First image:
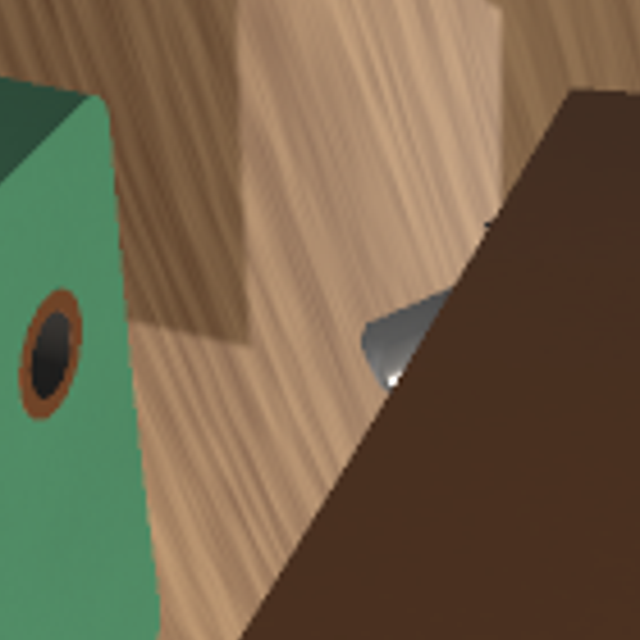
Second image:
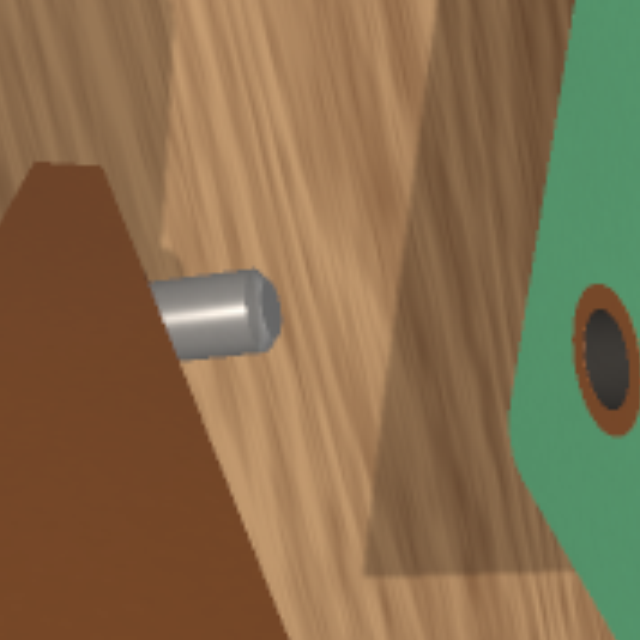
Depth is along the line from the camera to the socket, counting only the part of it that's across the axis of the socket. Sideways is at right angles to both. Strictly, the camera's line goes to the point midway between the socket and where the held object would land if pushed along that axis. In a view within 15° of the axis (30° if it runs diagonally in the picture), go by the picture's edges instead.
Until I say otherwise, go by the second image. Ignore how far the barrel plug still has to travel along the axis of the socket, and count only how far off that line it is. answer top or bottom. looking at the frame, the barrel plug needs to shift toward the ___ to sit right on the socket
bottom
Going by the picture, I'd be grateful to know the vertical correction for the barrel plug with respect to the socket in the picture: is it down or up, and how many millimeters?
Down, 3.4 mm
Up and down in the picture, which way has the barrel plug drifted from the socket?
Up
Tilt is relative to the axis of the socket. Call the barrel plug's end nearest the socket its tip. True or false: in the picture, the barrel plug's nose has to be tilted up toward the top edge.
False
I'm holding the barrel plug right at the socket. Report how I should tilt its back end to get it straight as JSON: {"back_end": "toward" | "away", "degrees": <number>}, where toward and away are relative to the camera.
{"back_end": "toward", "degrees": 34}
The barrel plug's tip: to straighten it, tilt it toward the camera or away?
Away, by 34°.
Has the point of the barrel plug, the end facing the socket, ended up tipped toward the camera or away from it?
Toward the camera
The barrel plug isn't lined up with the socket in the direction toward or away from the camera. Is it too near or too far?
Too far
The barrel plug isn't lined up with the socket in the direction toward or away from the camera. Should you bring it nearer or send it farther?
Nearer
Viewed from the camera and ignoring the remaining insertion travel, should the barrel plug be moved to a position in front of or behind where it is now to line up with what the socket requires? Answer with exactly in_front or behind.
in_front
